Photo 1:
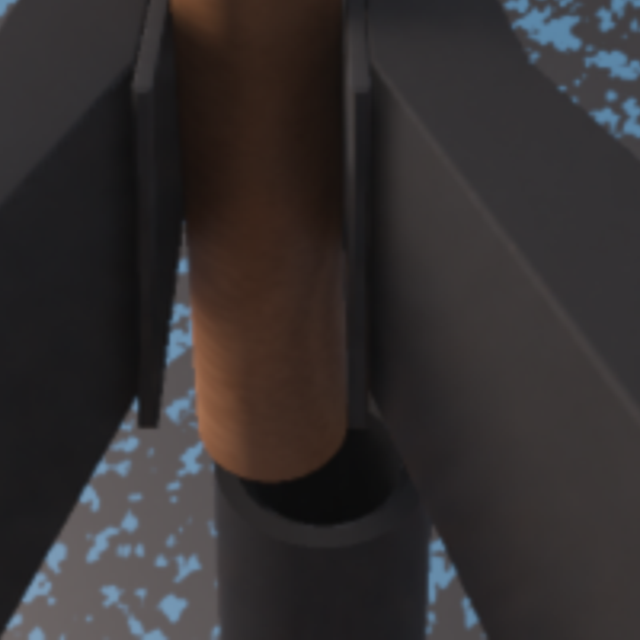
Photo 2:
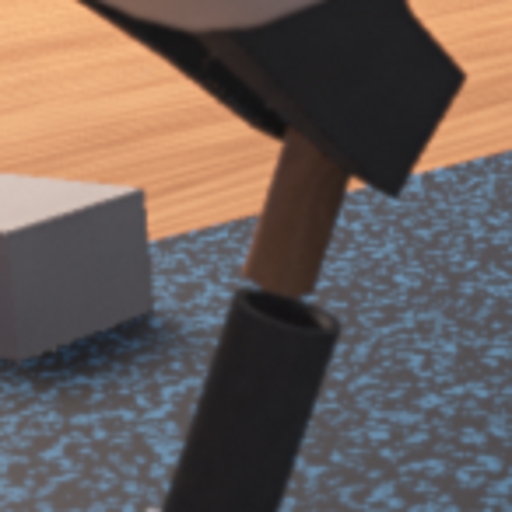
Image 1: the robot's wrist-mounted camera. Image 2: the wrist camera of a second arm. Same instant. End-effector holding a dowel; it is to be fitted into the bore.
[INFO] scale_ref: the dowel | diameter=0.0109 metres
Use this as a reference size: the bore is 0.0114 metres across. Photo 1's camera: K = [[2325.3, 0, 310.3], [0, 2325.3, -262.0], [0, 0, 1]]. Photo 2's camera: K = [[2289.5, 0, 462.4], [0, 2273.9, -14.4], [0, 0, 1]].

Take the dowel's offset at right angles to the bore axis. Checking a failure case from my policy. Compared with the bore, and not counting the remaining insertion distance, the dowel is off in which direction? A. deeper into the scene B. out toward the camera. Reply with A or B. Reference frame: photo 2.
A
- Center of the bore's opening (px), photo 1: [323, 453]
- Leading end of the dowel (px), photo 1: [272, 419]
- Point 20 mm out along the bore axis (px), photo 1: [324, 262]
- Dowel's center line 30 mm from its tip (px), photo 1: [261, 116]
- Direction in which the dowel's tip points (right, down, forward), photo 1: [0.02, 0.83, 0.56]
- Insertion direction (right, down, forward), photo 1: [0.00, 0.83, 0.56]
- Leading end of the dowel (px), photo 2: [277, 282]
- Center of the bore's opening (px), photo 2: [287, 310]
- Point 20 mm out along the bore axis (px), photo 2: [331, 181]
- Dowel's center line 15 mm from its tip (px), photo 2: [308, 185]
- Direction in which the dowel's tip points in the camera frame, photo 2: [-0.31, 0.94, 0.12]
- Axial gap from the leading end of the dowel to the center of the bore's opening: 2.8 mm
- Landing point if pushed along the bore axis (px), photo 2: [271, 299]
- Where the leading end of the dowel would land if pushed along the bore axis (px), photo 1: [273, 444]
